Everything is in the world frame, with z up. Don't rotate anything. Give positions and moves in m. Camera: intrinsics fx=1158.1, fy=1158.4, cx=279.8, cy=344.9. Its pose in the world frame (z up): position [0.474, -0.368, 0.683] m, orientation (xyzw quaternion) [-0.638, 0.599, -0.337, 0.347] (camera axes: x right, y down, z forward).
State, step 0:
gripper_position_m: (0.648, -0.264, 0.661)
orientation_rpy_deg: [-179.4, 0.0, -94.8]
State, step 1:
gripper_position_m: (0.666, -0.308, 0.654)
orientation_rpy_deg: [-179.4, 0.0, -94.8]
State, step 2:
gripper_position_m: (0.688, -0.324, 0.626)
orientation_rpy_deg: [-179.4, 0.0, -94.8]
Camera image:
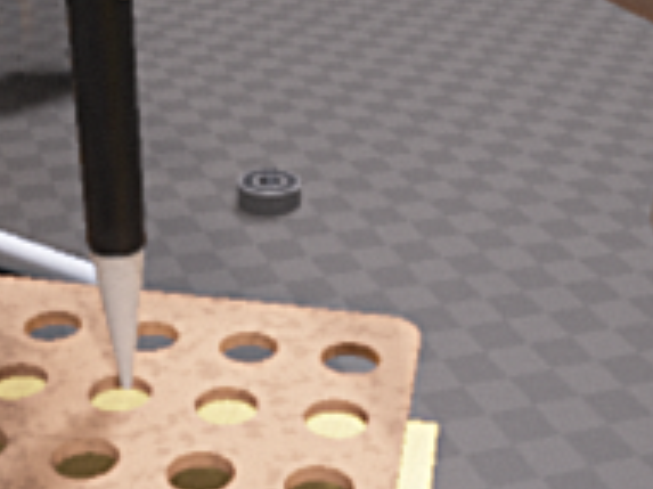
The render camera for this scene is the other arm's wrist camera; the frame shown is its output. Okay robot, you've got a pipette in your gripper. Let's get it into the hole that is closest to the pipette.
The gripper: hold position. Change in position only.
(0.000, 0.000, 0.000)
